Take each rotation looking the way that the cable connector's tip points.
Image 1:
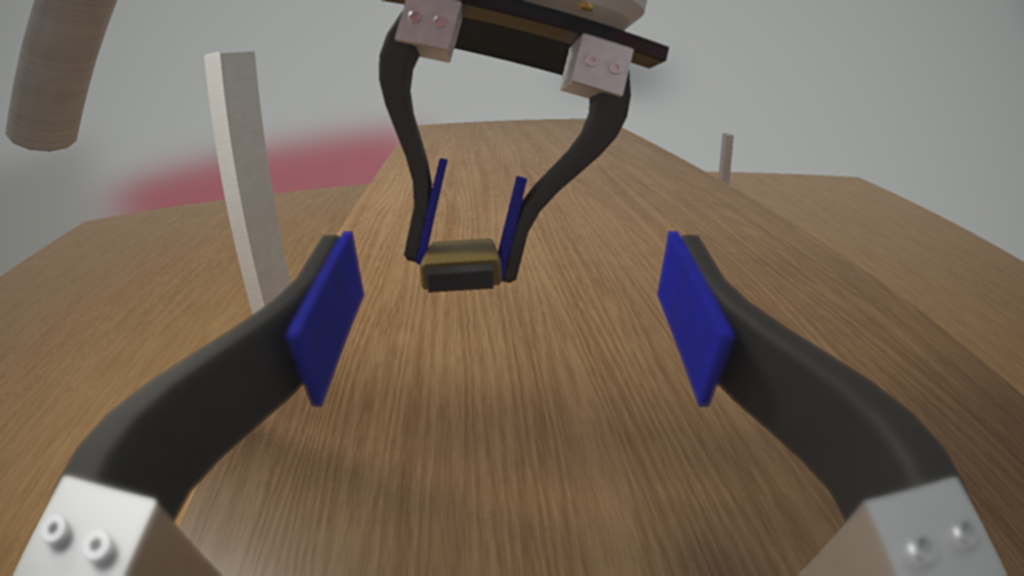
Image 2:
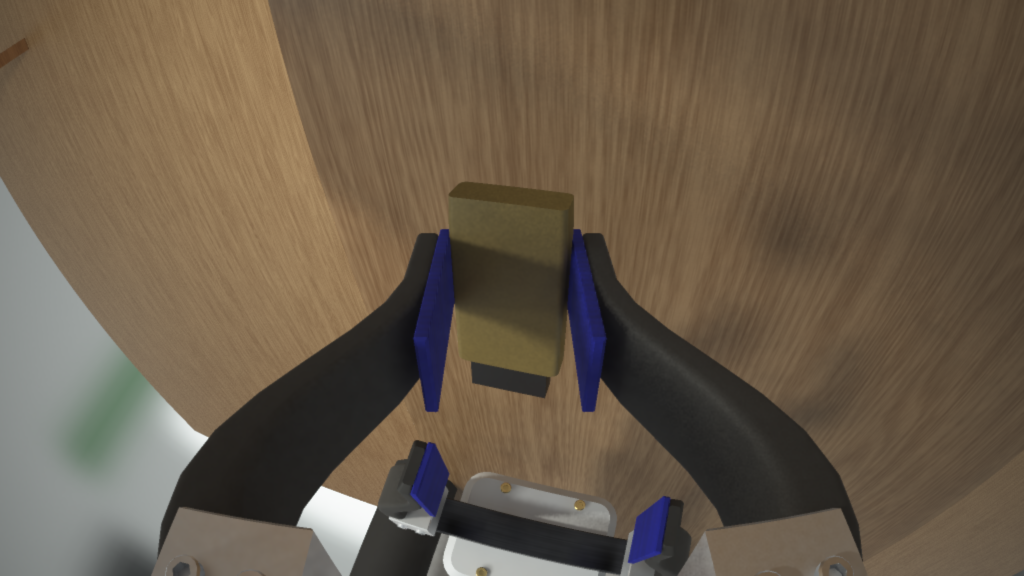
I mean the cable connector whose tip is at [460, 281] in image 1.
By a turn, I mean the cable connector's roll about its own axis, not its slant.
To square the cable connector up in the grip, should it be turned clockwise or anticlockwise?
Anticlockwise
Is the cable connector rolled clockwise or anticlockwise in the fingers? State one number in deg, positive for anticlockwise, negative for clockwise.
-16
